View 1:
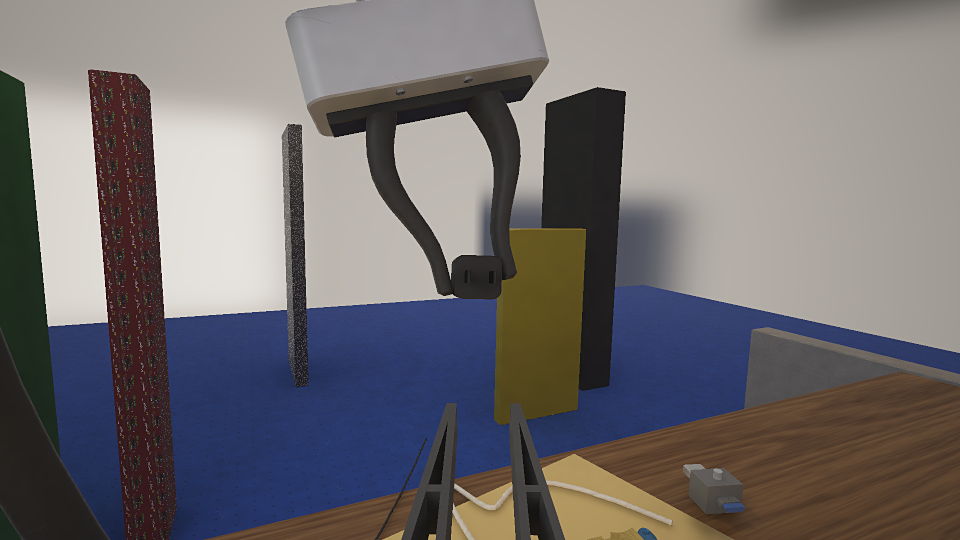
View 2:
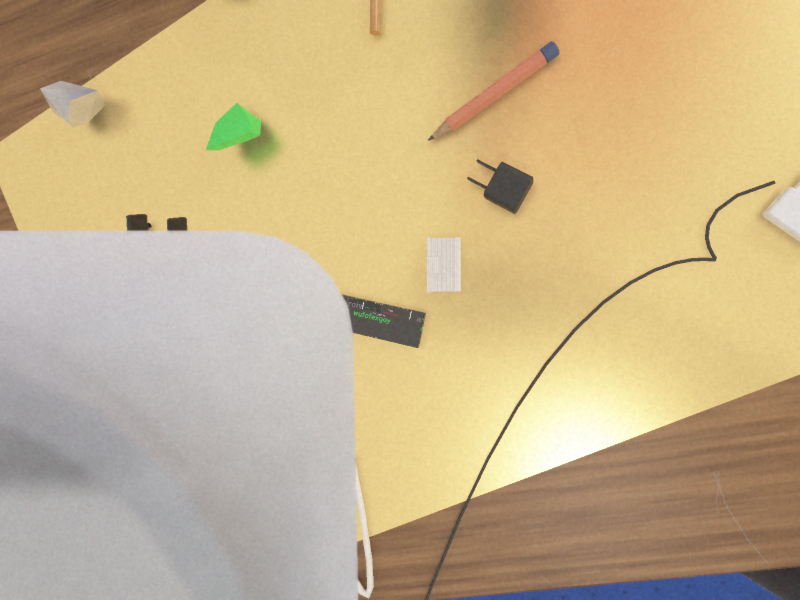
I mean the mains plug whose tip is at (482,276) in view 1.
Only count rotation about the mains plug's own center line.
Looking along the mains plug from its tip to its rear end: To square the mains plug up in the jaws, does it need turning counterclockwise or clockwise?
counterclockwise
